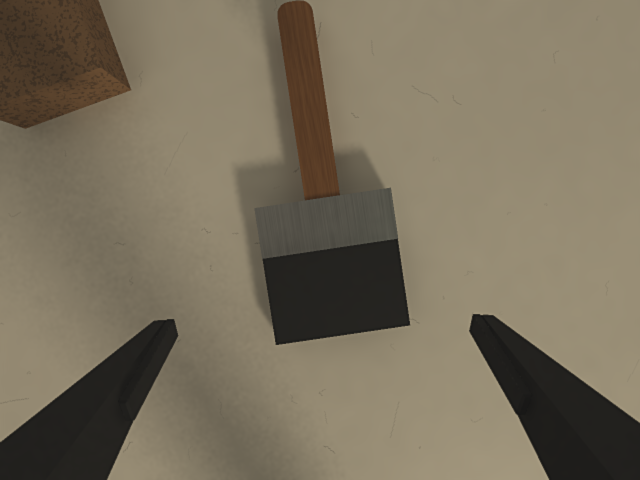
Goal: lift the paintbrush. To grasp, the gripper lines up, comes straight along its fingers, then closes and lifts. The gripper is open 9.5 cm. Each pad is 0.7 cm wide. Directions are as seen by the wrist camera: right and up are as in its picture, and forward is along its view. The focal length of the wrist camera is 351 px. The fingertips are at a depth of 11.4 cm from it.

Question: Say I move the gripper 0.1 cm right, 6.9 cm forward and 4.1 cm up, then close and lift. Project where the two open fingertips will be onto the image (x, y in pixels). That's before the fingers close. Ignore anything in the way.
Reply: (232, 216) and (414, 212)

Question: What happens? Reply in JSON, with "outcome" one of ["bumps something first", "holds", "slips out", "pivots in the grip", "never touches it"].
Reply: {"outcome": "holds"}

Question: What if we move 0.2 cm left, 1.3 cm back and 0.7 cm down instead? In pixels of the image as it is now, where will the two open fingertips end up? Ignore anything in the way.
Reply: (151, 362) and (483, 357)

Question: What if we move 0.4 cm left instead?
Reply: (165, 326) and (458, 322)

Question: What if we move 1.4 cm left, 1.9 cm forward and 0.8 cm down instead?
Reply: (159, 334) and (410, 330)
